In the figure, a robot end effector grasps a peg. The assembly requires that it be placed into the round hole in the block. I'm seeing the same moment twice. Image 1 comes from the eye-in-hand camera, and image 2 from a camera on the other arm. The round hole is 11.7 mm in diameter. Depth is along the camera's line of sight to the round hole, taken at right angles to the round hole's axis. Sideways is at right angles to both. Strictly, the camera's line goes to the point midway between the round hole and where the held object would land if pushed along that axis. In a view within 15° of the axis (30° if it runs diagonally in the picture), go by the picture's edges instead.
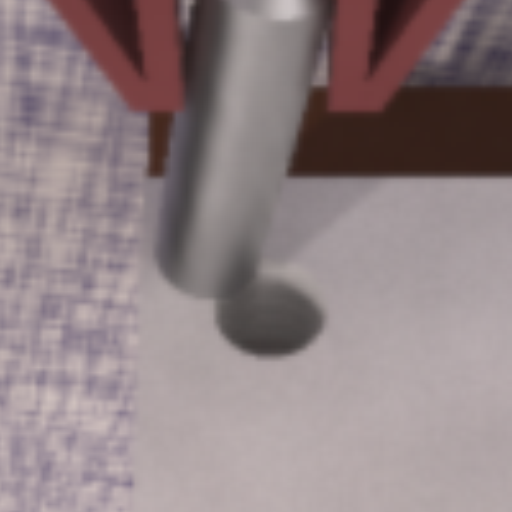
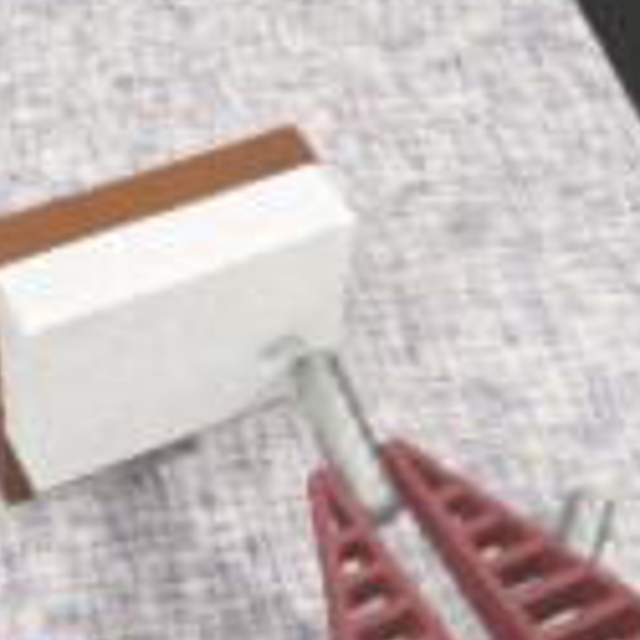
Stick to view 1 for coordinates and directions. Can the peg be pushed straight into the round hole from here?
Not yet. Tilt the peg's tail end 9.0 degrees left, pivoting on its tip. Move the peg 7 mm right and 5 mm closer to the camera. Then guide it straight in.
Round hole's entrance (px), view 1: [270, 308]
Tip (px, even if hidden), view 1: [205, 261]
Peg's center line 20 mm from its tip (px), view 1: [233, 134]
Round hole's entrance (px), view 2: [281, 353]
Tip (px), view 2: [309, 361]
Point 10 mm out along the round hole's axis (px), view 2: [305, 388]
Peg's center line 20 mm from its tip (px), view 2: [343, 434]
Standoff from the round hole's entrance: 1 mm
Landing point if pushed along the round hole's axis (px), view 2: [307, 358]
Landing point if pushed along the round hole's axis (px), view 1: [205, 266]
